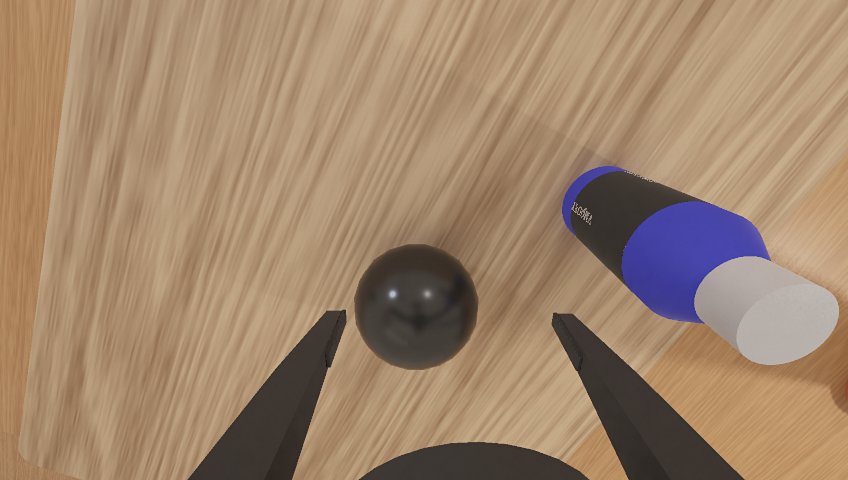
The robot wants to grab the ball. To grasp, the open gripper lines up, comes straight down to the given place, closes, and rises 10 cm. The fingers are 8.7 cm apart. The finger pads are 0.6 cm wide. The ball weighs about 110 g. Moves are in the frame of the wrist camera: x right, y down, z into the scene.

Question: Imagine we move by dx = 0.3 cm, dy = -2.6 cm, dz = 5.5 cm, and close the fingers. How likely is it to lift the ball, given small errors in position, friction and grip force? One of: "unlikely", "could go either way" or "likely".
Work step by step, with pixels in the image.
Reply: Open fingertips: [372, 251] and [524, 252]
Their height above the table: 2.3 cm
Way in: clear.
The fingers overlap it by 3.6 cm from their tips.
They only catch its edge, so the first finger pushes it aside.
Answer: unlikely

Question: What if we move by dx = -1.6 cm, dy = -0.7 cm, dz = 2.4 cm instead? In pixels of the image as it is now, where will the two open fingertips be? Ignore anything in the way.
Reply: [323, 292] and [501, 294]

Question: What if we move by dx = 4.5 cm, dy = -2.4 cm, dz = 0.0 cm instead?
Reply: [452, 258] and [657, 261]
